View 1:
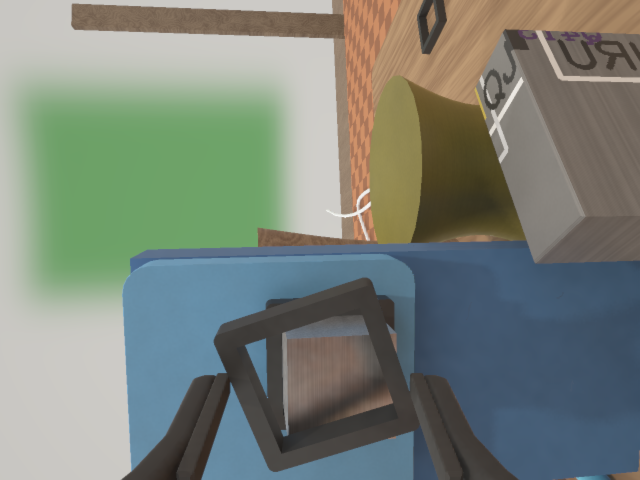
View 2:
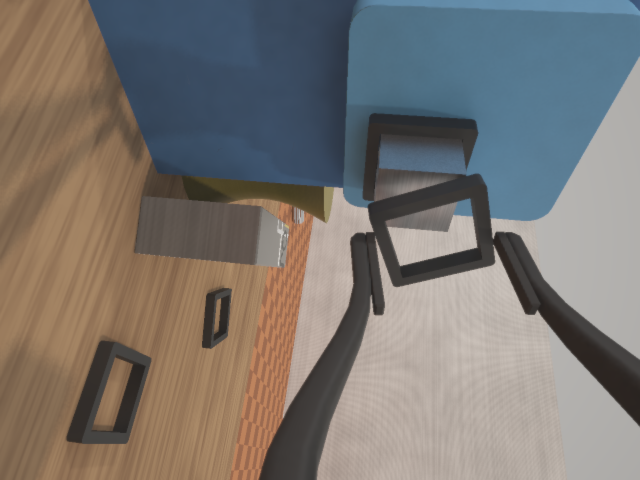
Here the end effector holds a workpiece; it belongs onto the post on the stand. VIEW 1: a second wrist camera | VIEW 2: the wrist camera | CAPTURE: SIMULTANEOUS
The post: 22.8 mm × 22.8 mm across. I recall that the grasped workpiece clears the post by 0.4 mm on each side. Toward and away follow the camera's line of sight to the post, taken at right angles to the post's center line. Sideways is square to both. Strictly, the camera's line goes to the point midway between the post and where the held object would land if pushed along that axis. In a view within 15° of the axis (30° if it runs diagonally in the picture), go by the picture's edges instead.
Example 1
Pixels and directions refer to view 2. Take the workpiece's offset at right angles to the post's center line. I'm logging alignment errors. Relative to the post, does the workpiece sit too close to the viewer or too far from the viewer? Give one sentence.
It sits too far from the viewer.
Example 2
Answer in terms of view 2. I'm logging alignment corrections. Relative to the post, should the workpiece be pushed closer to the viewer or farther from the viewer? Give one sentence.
It should be pushed closer to the viewer.
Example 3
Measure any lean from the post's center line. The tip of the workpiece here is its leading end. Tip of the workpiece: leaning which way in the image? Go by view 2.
Left
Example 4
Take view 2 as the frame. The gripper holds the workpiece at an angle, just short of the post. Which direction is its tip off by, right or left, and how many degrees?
Left, 9 degrees
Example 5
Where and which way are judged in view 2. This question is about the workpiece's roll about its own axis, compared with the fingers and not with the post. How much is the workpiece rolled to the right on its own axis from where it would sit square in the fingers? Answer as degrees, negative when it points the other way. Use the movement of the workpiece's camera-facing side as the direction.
-19
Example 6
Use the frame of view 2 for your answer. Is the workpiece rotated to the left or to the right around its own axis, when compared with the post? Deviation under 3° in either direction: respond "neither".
Left
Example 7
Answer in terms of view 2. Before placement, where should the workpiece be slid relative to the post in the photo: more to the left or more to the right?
It should be slid more to the left.
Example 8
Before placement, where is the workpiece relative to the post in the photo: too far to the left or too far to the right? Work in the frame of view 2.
It's too far to the right.
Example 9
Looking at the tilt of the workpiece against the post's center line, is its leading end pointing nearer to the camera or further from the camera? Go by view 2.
Further
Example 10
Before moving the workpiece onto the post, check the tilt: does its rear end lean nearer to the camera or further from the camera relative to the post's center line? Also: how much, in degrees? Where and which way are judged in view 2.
7° nearer
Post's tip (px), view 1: [342, 389]
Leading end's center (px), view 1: [319, 369]
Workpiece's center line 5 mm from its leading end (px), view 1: [319, 383]
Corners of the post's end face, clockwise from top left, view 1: [286, 338], [396, 333], [396, 438], [288, 446]
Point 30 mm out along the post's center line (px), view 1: [380, 474]
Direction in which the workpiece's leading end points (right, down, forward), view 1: [0.00, -0.24, 0.97]
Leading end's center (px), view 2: [431, 229]
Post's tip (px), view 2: [415, 202]
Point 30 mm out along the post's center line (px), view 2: [417, 290]
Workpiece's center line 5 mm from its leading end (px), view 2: [434, 240]
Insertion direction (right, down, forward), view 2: [0.13, -0.76, 0.64]
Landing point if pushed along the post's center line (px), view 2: [430, 218]
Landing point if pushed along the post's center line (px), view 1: [316, 362]
